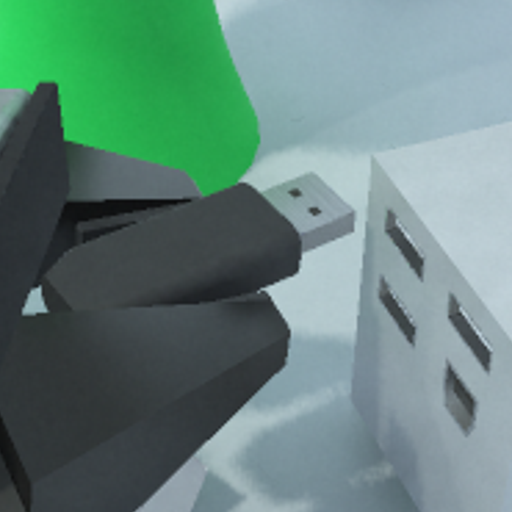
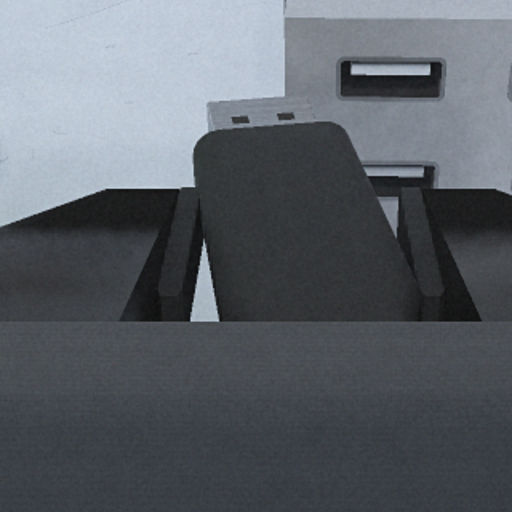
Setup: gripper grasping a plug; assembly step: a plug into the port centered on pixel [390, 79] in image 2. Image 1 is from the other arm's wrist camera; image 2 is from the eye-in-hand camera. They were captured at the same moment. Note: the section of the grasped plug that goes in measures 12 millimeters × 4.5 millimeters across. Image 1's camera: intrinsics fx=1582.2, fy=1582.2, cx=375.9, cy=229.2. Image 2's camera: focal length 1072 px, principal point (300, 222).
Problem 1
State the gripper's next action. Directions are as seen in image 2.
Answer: Tilt the plug's tail end 12° to the left, pivoting on its tip. Shift the plug 16.1 mm to the right and 3.0 mm nearer to the camera. Then push it straight in.
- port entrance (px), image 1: (404, 243)
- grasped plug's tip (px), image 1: (333, 201)
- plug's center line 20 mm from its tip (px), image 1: (228, 244)
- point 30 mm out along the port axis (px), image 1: (221, 290)
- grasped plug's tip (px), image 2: (256, 114)
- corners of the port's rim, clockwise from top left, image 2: (340, 60), (442, 61), (439, 97), (340, 96)
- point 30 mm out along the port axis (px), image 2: (403, 205)
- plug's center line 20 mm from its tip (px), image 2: (282, 196)
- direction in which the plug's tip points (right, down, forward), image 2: [-0.17, -0.51, 0.84]
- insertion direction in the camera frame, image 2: [0.03, -0.53, 0.85]
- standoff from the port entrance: 4.5 mm
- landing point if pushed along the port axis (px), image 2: (259, 98)
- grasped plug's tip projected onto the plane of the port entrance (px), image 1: (358, 194)
